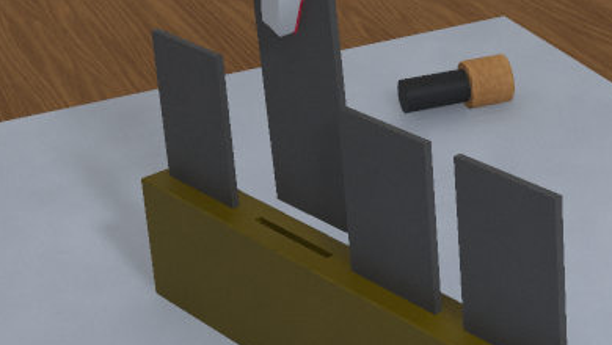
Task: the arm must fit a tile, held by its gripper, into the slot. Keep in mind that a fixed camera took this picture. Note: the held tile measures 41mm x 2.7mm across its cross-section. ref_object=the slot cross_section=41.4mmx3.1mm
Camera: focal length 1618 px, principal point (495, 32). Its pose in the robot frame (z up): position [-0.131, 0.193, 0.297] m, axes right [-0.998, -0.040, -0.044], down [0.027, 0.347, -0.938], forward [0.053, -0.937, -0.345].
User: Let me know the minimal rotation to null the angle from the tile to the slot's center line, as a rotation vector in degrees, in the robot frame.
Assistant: [1, -1, 0]
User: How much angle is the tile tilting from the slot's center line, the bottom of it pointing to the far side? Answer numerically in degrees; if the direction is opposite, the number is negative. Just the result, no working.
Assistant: 1
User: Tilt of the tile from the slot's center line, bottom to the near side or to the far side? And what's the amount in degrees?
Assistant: far side, 1 deg
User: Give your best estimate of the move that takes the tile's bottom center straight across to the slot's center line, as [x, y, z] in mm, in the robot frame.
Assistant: [8.9, 0.0, 0.0]
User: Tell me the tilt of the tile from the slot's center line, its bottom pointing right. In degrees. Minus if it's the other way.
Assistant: 1
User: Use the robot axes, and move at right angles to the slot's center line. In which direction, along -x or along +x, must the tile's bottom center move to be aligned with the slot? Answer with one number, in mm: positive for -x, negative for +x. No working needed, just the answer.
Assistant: -8.9
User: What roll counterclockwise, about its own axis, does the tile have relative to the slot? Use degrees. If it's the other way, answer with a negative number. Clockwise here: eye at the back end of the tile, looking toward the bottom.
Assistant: 1
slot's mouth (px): (292, 236)
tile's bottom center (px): (317, 216)
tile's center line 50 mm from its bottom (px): (301, 78)
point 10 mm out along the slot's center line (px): (290, 210)
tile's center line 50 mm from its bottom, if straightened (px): (304, 77)
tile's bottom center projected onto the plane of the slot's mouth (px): (319, 236)
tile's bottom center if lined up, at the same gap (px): (290, 216)
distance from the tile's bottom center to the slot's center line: 8.9 mm
